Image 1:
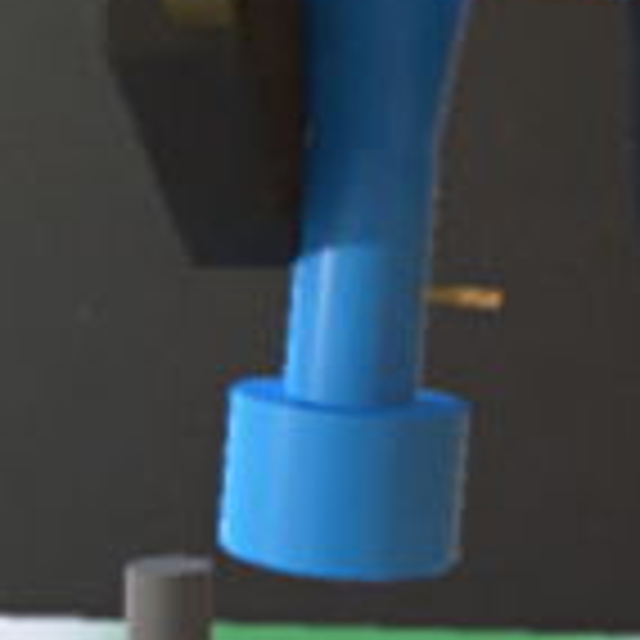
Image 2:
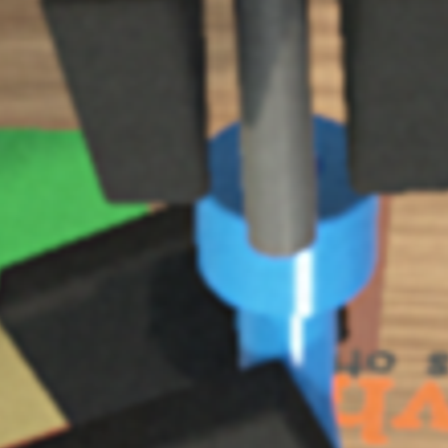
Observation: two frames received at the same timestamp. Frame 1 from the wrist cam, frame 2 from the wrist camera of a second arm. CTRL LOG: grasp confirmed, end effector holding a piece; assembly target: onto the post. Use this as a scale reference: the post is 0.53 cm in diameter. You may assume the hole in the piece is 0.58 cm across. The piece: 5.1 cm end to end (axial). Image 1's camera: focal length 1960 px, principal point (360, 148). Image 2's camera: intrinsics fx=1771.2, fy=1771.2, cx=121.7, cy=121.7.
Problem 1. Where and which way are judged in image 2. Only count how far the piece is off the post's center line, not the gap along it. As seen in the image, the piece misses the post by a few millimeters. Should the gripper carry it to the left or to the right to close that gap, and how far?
To the left, 1 mm

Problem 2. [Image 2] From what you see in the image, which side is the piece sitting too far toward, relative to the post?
The right

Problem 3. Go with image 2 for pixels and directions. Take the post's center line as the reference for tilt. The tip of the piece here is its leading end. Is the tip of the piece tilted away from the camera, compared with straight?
No

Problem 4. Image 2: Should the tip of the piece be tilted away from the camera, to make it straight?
Yes

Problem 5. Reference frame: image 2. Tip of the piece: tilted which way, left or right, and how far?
2° to the right

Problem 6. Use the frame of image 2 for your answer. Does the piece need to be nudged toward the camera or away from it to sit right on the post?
Toward it
